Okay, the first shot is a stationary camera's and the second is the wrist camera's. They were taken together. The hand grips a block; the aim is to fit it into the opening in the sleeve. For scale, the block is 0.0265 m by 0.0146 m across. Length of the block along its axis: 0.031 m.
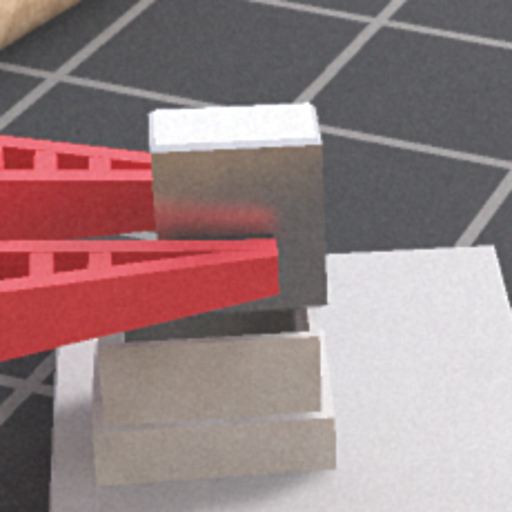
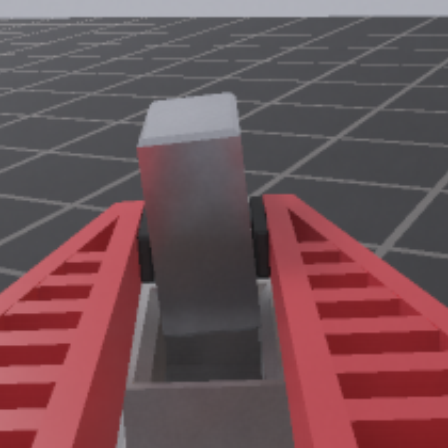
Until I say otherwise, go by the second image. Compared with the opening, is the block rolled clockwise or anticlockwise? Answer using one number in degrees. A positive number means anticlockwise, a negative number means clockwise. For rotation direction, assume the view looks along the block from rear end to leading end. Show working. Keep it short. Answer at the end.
Across its leading end, its midline runs from [174, 301] to [252, 294]
Matched to the opening, that would run from [174, 301] to [252, 294]
So it's rolled about 0°
=> 0

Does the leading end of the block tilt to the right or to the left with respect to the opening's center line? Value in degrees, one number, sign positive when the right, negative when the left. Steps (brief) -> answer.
Leading end at [213, 298]
30 mm back along its center line: [190, 119]
If it were straight, that would be at [201, 117]
The difference has a component of 11.3 px to the left
At about 6.5 px/mm, that's 11.3 / 6.5 = 1.7 mm
Its rear end leans asin(1.7 / 30) = 3° that way, so its leading end points to the right
=> 3

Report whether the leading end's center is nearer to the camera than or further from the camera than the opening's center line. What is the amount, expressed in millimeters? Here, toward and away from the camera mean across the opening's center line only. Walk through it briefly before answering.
The second image: leading end at [213, 298], opening at [207, 327]
The first image: leading end at [244, 293], opening at [207, 303]
Let g be the gap along the axis, d the offset away from the second image's camera, and s the offset to the right in the second image
s ≈ 1.2 mm
In the second image it looks 4.6 mm out along the axis: 0.89 g + 0.45 d = 4.6
In the first image it looks 6.1 mm across the axis (right is positive): 1.0 d + 0.04 s = 6.1
Solving: g = 2.1 mm, d = 6.1 mm
=> 6.1 mm further
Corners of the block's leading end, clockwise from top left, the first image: [167, 280], [315, 271], [321, 307], [169, 317]
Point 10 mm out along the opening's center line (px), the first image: [204, 252]
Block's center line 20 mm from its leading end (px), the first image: [237, 185]
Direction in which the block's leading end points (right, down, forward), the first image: [-0.05, 0.86, 0.50]
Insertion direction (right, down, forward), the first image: [-0.06, 0.83, 0.55]
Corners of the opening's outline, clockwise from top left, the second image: [160, 291], [257, 287], [265, 372], [148, 375]
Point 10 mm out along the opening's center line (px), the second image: [203, 267]
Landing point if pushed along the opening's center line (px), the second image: [213, 310]
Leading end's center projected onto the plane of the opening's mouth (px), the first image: [244, 304]

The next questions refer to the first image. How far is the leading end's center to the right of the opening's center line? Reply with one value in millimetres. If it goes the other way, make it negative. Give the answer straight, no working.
6.1

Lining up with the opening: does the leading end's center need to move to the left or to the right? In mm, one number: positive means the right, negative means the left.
-6.1
